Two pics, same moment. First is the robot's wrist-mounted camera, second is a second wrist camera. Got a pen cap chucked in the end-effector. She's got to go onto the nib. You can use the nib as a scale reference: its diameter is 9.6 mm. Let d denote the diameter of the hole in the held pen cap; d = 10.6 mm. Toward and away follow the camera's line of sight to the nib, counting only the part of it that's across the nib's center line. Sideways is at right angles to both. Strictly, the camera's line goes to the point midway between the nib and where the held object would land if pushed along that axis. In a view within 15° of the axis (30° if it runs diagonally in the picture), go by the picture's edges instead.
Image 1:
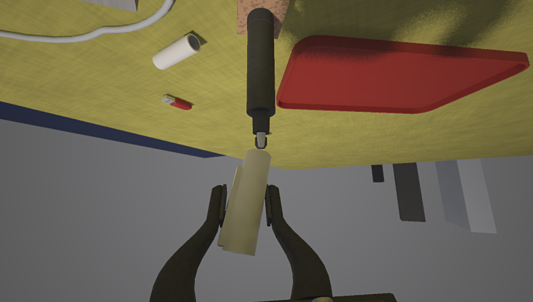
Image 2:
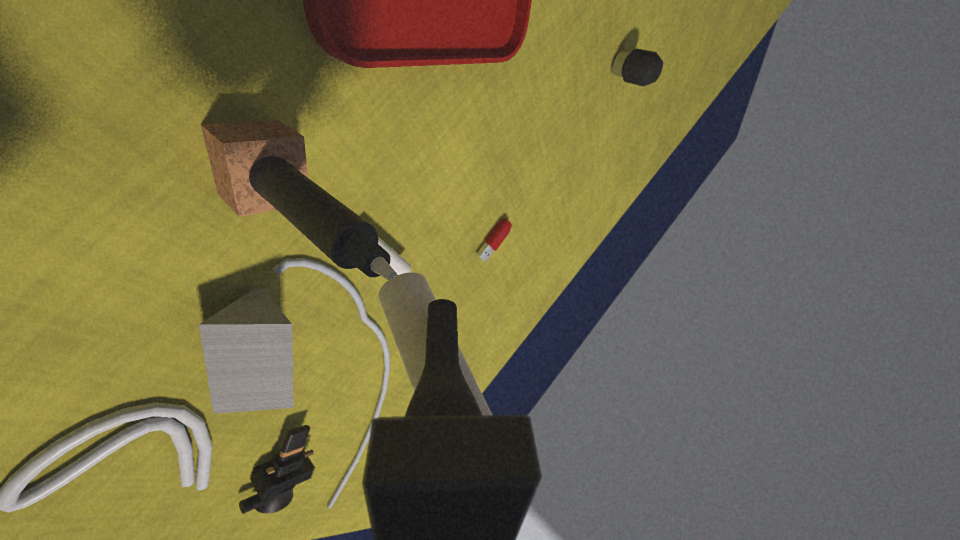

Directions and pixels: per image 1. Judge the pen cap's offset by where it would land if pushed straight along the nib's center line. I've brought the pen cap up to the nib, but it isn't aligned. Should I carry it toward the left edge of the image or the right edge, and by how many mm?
The right edge, 1.4 mm

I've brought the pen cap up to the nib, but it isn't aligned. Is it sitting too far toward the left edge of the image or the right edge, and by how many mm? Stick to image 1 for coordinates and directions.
The left edge, 1.4 mm

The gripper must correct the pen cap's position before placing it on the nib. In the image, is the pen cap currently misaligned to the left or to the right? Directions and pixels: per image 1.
To the left

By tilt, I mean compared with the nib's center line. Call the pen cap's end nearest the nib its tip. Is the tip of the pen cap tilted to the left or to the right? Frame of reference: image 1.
The tip is tilted to the right.

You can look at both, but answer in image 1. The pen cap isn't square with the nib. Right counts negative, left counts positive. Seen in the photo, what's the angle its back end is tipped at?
10°

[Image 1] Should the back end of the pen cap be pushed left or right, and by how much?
Right, 10°

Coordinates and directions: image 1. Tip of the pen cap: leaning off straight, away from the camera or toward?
Away

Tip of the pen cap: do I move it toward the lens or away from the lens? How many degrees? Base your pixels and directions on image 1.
Toward the lens, 18°
